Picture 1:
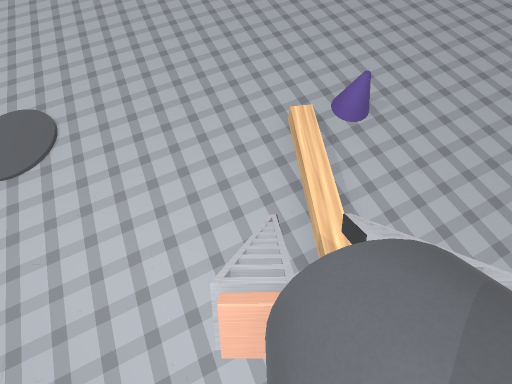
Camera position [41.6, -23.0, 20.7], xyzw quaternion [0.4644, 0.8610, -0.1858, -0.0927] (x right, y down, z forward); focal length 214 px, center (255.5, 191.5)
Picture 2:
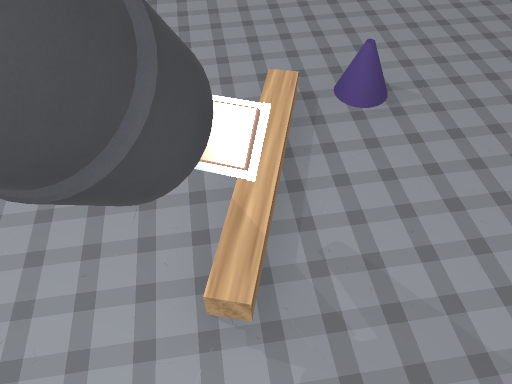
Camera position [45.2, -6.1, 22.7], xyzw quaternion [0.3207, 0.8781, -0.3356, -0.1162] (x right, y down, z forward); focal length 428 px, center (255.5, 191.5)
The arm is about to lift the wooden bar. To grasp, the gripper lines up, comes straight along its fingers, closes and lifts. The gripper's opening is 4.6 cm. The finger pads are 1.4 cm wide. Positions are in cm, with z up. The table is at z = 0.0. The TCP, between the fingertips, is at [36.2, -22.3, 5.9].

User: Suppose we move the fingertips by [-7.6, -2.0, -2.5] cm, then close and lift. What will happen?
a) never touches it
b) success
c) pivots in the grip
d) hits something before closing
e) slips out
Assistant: a
